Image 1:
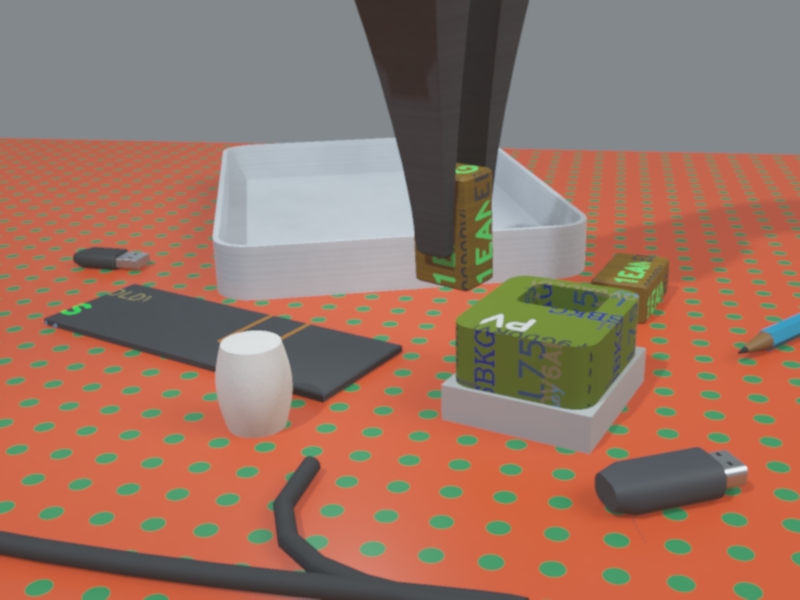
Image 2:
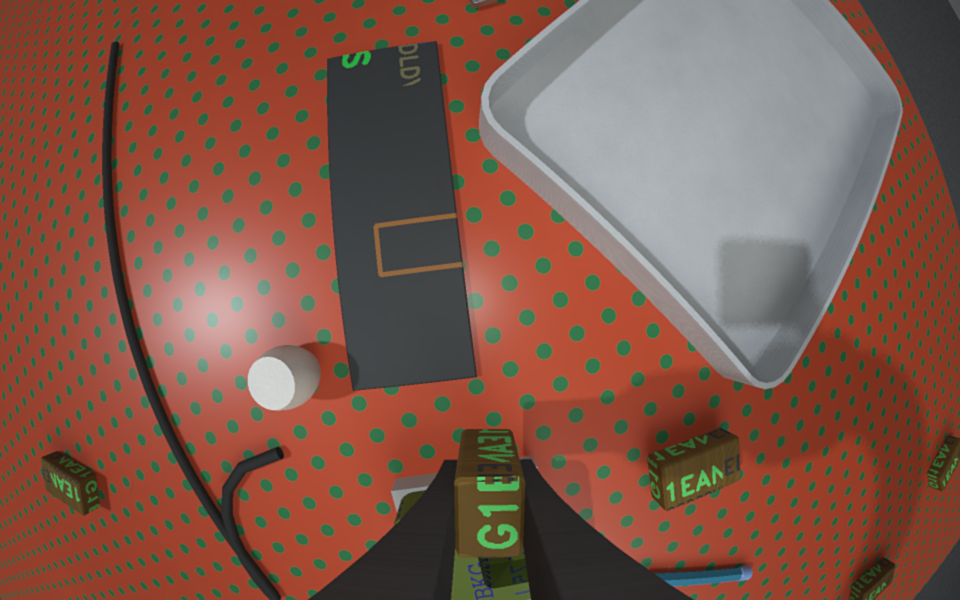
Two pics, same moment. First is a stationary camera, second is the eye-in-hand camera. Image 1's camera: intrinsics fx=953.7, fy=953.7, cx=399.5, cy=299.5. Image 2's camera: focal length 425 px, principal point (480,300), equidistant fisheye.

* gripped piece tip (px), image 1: (454,279)
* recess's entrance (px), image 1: (563,297)
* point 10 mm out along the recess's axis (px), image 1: (564,269)
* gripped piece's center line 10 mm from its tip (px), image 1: (453,252)
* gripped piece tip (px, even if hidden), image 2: (487,461)
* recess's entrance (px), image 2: (507,558)
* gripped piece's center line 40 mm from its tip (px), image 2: (489,520)
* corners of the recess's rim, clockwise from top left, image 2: (472,533), (530,522), (540,579), (485,590)
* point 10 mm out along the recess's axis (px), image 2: (510,573)
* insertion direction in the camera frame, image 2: [-0.04, 0.00, 1.00]
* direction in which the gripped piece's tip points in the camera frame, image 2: [0.00, 0.00, 1.00]
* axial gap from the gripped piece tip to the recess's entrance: 0 mm
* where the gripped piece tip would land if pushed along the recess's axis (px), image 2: (486,461)
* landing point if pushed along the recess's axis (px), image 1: (454,280)
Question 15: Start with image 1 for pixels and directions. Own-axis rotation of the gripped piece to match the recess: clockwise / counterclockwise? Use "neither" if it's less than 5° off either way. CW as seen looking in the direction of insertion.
counterclockwise
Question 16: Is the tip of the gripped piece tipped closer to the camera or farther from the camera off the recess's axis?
farther
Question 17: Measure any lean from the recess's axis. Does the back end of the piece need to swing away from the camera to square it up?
Yes
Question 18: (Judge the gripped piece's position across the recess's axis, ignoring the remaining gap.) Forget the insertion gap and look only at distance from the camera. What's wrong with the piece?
Too far from the camera.
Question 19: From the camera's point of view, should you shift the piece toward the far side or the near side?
The near side
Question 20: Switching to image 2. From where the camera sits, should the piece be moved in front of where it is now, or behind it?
behind
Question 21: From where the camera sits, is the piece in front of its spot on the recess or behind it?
in front
